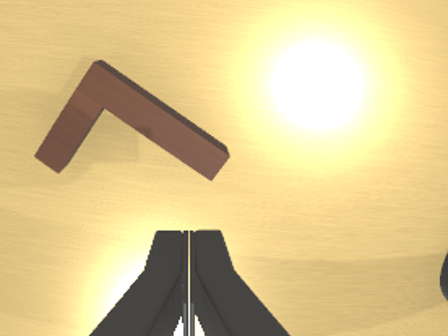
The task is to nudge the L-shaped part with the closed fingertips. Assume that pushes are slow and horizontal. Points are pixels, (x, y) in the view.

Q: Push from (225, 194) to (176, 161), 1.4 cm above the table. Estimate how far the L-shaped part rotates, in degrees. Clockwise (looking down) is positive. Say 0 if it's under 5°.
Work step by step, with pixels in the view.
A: In the view, it goes mostly left.
The center of mass is at (125, 122).
The push's line passes through the center of mass.
Pushing left, through the center of mass, slides it with almost no turn.
Answer: 0
